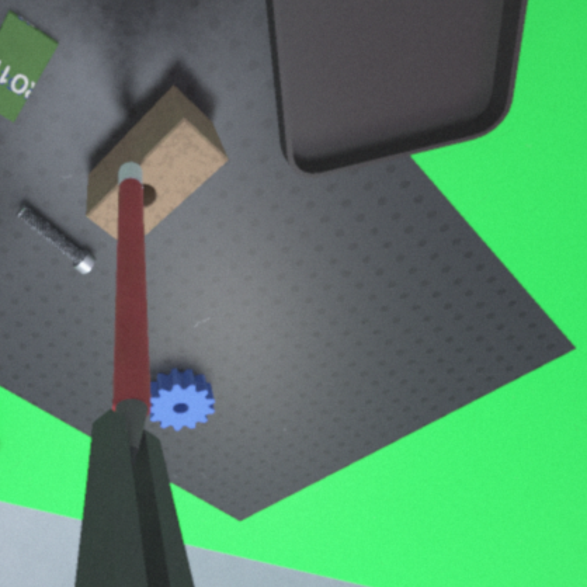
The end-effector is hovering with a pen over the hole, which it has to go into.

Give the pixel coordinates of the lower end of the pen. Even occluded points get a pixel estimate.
(130, 171)
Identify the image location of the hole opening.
(143, 195)
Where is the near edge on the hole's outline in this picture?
(142, 184)
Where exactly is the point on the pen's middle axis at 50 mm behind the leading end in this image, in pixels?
(130, 240)
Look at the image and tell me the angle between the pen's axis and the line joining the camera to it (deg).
29 degrees
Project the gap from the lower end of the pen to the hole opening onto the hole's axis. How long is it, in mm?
3.6 mm
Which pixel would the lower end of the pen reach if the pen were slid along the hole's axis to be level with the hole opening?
(130, 168)
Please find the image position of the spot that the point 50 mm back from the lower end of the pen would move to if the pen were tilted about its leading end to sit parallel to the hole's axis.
(135, 232)
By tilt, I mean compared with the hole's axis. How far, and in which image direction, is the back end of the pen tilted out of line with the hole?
2° to the left
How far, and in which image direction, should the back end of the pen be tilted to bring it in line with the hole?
2° to the right
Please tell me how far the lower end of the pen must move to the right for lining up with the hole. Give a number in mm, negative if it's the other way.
4.6
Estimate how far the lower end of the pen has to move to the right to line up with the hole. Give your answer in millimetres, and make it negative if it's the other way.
4.6
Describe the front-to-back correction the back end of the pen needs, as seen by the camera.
Leaning toward the camera
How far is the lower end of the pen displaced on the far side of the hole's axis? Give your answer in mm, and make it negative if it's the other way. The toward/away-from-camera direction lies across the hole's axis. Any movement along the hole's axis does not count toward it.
-14.2
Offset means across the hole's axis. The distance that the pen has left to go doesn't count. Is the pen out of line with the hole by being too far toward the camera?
Yes
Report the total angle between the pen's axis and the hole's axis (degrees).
5 degrees
